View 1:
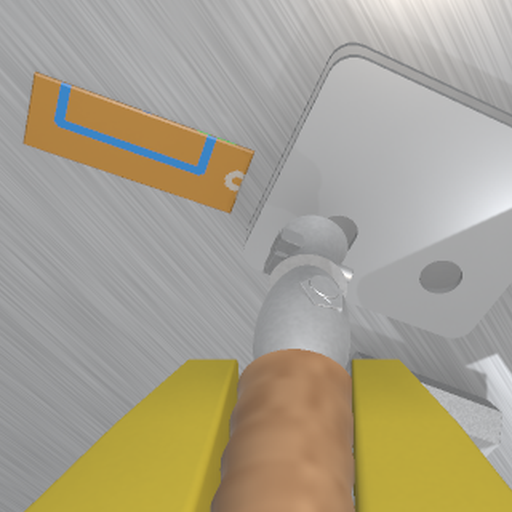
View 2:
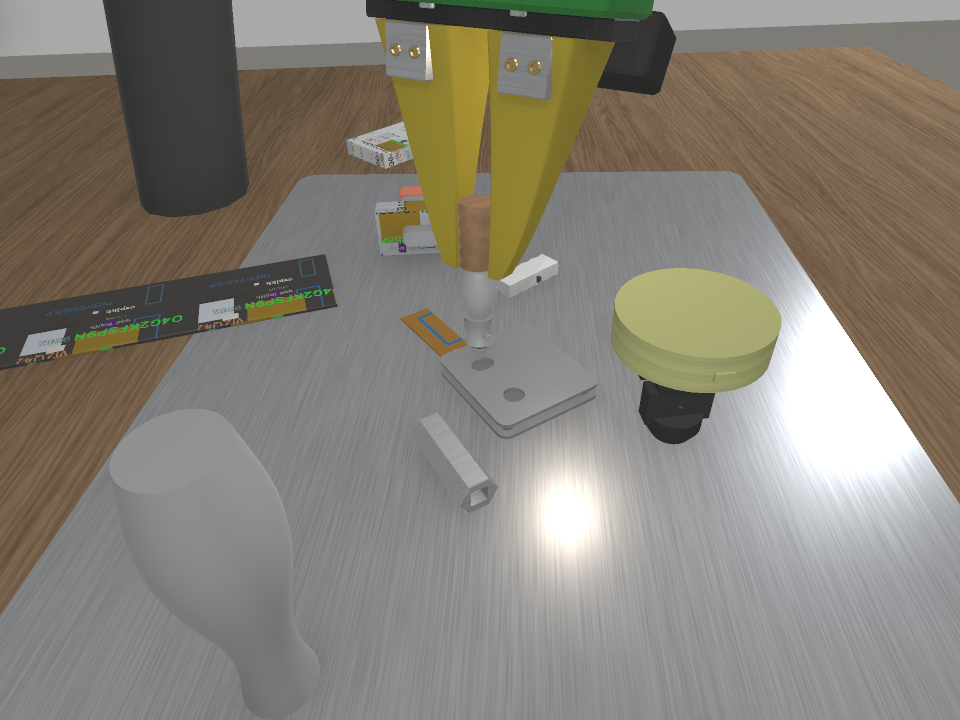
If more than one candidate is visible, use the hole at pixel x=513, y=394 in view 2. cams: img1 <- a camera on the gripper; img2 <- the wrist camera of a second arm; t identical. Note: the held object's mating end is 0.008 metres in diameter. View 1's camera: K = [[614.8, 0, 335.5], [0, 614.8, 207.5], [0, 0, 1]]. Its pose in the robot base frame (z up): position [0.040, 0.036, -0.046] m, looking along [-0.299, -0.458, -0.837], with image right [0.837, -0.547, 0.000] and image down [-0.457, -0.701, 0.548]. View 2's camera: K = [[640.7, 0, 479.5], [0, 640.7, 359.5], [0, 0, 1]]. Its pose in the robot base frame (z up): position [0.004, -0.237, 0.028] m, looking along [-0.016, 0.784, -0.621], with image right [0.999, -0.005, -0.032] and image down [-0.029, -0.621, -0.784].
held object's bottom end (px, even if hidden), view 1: [314, 228]
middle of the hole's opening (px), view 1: [440, 277]
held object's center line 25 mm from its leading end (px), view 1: [305, 313]
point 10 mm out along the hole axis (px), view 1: [448, 311]
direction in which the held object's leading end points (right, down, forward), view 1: [0.02, -0.48, 0.88]
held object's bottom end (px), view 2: [479, 351]
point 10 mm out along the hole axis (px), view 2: [513, 375]
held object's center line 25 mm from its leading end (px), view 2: [478, 300]
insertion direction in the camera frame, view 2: [0.03, 0.78, 0.62]
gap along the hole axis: 2.8 mm
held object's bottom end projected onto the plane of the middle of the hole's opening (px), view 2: [479, 356]
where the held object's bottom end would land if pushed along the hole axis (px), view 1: [314, 220]

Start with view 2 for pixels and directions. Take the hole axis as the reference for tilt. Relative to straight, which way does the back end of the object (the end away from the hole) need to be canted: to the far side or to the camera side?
Camera side

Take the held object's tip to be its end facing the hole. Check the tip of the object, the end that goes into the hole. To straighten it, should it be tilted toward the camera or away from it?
Away from it

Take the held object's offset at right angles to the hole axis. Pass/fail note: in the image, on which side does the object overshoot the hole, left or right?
Left

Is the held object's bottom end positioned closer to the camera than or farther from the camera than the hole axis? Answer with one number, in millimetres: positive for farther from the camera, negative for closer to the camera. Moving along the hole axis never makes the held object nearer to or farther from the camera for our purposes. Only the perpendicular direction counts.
25.5

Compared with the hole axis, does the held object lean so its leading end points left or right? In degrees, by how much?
1 deg left

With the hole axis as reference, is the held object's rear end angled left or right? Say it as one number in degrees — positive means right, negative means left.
1
